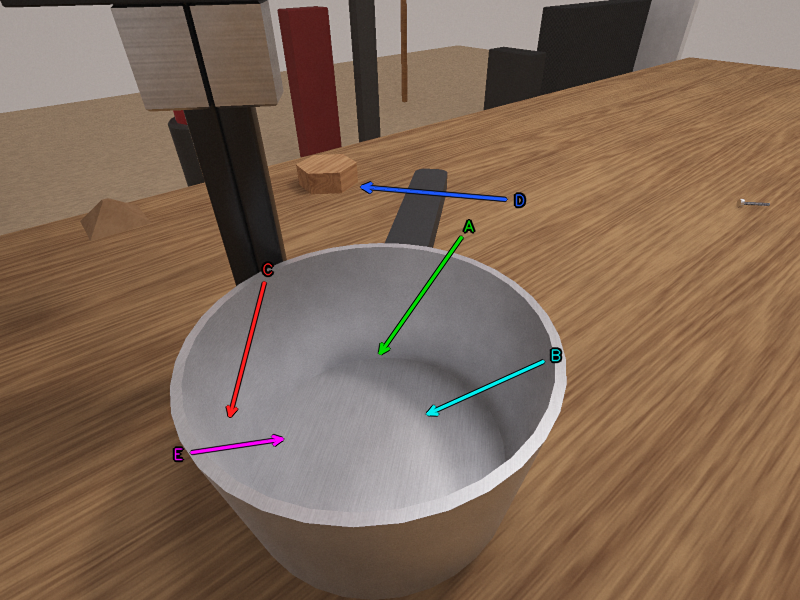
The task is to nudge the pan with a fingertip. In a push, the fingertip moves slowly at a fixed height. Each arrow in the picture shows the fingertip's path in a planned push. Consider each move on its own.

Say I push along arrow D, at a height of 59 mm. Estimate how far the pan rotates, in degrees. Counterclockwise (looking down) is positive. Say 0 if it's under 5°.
24

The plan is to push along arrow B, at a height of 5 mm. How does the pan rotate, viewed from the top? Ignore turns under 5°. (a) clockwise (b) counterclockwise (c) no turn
c

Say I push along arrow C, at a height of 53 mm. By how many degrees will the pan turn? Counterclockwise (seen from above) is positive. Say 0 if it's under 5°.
40
